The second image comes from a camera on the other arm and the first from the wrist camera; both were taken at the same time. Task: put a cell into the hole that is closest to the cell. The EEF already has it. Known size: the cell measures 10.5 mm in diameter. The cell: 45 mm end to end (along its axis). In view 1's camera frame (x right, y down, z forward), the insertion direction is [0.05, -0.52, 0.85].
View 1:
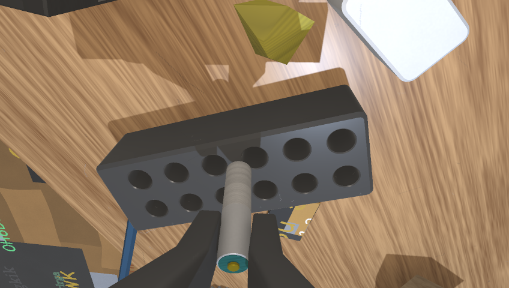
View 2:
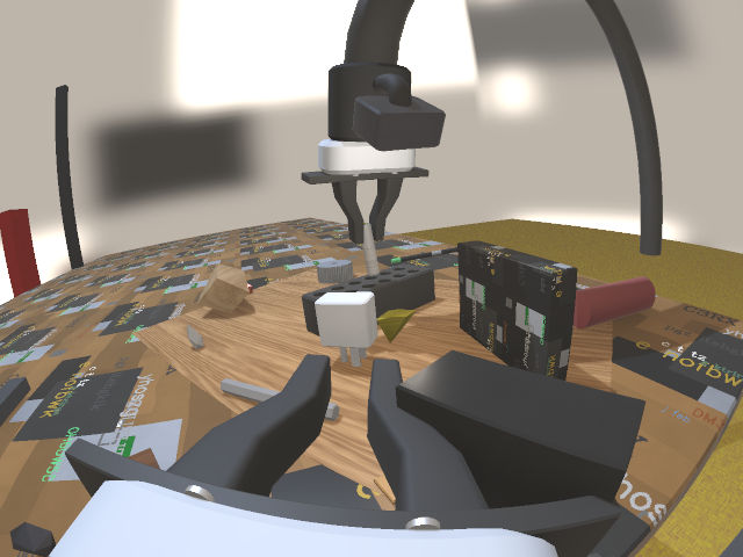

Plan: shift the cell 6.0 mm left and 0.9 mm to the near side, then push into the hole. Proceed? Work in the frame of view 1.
No. That move goes the wrong way. Tilt the cell's back end 4 degrees left and 4 degrees to the near side, pivoting on its tip. Move the cell 6.0 mm right and 0.9 mm to the near side. Then guide it straight in.
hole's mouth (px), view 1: [254, 158]
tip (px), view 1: [239, 170]
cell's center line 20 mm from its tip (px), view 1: [237, 205]
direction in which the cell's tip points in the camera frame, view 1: [0.00, -0.58, 0.81]
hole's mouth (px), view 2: [368, 285]
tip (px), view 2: [373, 274]
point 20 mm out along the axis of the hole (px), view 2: [366, 263]
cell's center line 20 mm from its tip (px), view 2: [369, 251]
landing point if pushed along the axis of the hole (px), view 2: [374, 284]
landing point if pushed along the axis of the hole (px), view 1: [241, 158]
